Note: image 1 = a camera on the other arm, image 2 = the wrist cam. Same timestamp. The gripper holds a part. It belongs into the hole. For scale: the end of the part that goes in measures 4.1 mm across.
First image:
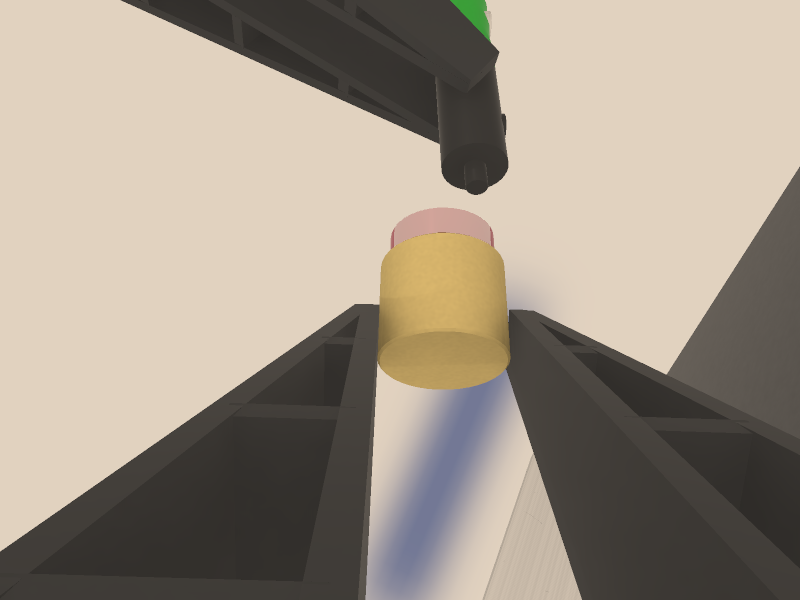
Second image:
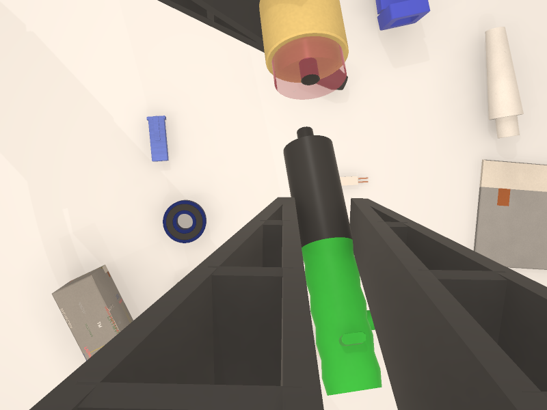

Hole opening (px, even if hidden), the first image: [442, 240]
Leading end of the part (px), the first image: [476, 187]
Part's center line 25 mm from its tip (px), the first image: [467, 94]
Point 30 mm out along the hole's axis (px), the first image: [440, 117]
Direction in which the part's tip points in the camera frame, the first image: [0.02, 0.83, -0.56]
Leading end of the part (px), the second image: [304, 130]
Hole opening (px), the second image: [310, 79]
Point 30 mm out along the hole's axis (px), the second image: [327, 192]
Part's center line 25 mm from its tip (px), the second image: [322, 223]
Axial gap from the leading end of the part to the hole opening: 10.7 mm
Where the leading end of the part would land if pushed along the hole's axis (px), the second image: [299, 94]
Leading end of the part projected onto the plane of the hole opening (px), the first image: [479, 234]
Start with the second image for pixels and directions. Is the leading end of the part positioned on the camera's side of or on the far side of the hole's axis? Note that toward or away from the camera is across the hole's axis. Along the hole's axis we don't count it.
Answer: Far side
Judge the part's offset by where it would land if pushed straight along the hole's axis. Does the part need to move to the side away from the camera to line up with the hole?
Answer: No
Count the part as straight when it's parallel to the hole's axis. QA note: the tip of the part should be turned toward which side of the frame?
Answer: Right
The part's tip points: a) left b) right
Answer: a
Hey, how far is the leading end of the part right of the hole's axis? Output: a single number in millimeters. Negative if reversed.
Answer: -3.3
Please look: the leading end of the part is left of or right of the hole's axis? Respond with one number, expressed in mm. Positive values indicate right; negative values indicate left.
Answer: -3.3
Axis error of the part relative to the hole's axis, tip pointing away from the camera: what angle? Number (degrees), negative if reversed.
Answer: 2
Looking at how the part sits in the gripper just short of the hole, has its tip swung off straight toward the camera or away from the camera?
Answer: Its tip has swung 2° away from the camera.
